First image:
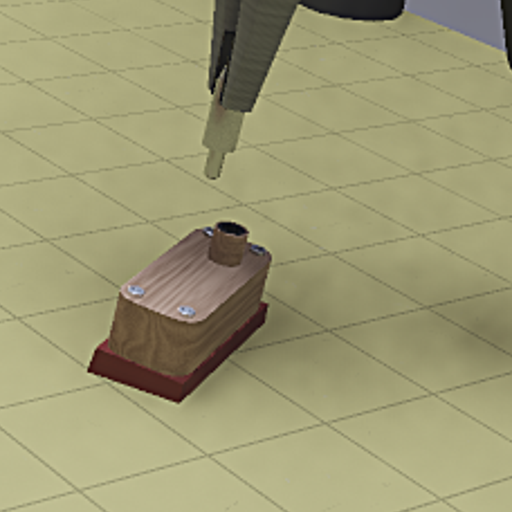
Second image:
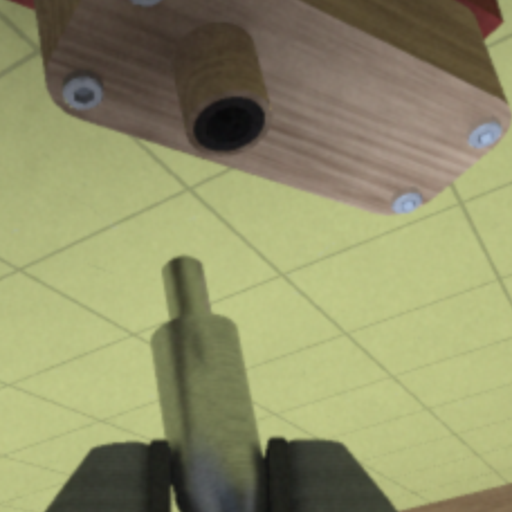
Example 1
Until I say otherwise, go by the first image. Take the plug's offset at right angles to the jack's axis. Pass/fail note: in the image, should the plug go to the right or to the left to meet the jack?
To the right

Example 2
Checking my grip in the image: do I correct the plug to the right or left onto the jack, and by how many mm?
Right, 10.7 mm

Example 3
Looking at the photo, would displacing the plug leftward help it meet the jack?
No

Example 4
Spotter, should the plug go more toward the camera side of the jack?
Yes
